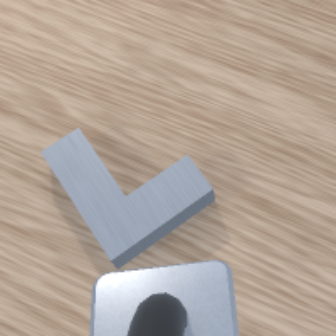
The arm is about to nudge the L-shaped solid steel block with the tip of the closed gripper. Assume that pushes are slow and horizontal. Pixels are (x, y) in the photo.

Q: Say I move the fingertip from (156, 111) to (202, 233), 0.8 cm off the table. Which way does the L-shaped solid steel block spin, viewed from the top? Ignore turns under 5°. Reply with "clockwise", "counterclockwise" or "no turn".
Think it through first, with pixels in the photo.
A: In the photo, it goes mostly down.
The center of mass is at (123, 197).
The push's line passes right of the center of mass.
Pushing down, right of the center of mass, turns it clockwise.
Answer: clockwise
